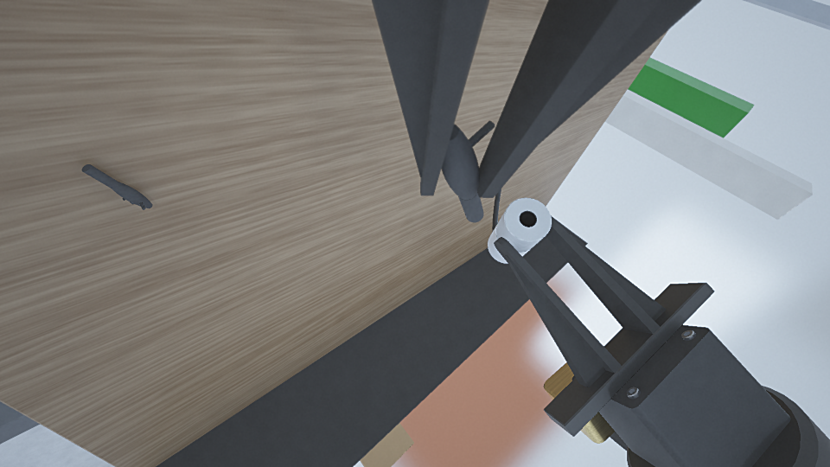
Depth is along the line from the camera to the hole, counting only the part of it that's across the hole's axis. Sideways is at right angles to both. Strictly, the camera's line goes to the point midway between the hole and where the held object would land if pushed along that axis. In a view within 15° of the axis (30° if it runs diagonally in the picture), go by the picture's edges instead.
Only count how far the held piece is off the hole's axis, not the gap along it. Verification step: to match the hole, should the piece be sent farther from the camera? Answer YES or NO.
YES

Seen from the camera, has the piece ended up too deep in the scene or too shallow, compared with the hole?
Too shallow

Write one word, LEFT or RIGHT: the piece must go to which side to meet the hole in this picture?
RIGHT

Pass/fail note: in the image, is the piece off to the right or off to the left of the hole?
Off to the left

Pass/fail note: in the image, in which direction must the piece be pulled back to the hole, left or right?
Right

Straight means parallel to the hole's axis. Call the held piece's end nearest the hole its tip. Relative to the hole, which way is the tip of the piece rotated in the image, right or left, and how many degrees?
Right, 12 degrees

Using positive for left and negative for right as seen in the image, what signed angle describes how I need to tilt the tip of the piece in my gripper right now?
12°

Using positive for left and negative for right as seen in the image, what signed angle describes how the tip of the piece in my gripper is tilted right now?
-12°
